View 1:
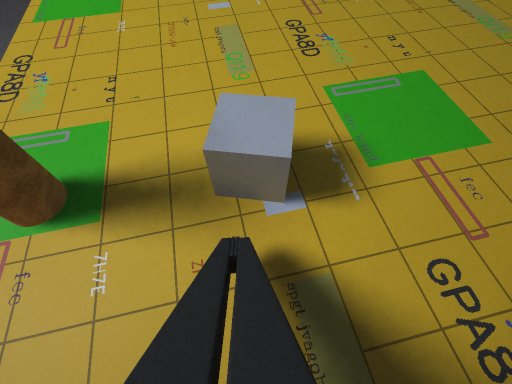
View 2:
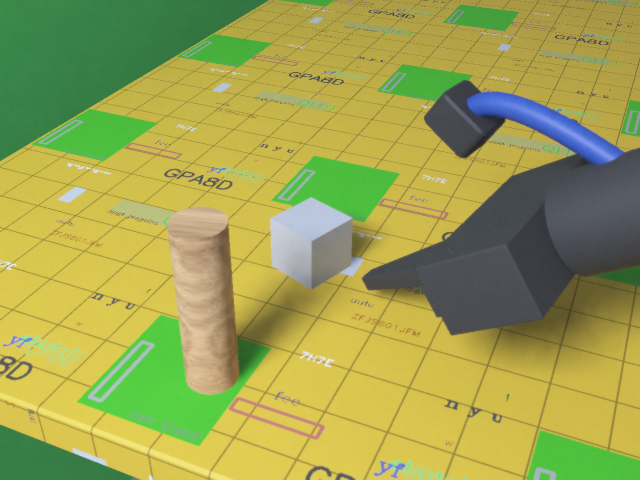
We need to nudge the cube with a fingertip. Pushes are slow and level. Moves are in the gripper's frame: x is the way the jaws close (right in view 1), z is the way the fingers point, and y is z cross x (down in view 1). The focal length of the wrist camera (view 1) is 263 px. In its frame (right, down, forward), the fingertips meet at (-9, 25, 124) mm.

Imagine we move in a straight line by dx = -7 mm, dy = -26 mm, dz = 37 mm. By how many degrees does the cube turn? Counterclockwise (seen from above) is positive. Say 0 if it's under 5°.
-15
